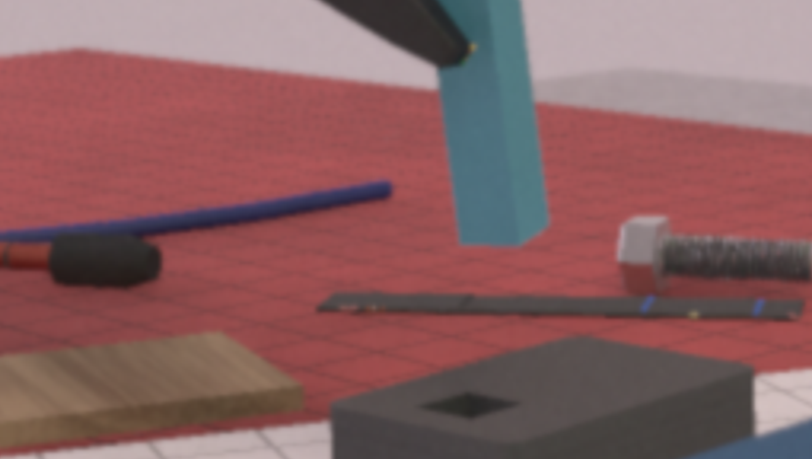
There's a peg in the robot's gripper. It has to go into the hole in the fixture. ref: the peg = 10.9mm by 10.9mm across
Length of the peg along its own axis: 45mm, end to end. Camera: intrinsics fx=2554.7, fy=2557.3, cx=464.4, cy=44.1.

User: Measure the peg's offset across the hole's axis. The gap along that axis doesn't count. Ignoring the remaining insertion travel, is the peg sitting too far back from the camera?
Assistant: Yes.
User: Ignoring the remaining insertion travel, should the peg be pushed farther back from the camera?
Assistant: No.
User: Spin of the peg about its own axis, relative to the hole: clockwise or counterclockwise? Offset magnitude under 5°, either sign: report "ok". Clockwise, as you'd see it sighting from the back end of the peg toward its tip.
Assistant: Counterclockwise
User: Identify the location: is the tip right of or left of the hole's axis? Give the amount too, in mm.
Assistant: Right, 6.4 mm
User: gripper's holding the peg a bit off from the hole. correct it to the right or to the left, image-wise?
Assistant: to the left
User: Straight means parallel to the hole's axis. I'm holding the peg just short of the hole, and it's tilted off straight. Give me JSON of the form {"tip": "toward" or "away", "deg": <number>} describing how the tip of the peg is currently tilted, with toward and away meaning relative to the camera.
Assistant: {"tip": "away", "deg": 6}
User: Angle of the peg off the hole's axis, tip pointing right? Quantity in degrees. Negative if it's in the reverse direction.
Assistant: 6
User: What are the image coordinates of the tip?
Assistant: (505,236)
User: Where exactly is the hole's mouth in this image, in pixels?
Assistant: (469,405)
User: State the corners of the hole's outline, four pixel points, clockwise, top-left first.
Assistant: (414,407), (467,392), (524,403), (471,419)
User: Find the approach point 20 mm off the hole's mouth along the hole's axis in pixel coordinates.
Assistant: (466,282)
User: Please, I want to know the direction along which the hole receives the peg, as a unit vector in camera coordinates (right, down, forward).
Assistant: [0.03, 0.99, 0.11]
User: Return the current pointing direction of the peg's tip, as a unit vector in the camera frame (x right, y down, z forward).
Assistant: [0.13, 0.97, 0.21]
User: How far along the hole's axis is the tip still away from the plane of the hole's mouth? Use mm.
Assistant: 26.1 mm
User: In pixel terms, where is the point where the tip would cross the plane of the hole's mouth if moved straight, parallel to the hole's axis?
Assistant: (508,395)
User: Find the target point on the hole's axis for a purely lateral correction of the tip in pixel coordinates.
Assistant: (465,244)
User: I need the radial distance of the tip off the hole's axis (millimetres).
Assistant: 8.8 mm
